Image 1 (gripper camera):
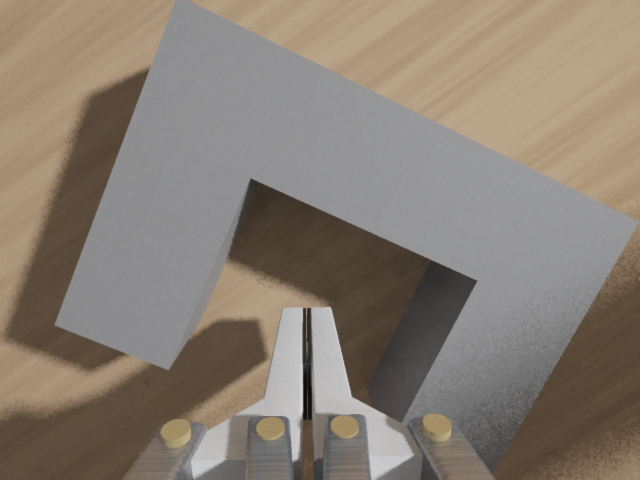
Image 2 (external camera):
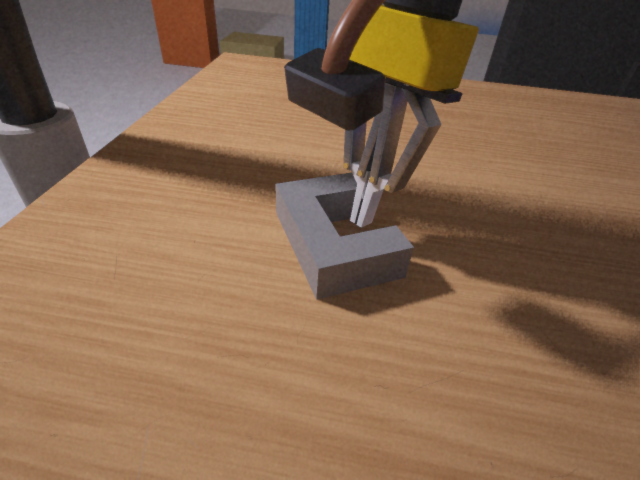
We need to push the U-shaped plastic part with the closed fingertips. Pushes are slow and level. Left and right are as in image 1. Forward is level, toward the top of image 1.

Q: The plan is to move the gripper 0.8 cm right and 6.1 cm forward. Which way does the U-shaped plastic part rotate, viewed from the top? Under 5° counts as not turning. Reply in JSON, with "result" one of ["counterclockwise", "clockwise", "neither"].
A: {"result": "clockwise"}
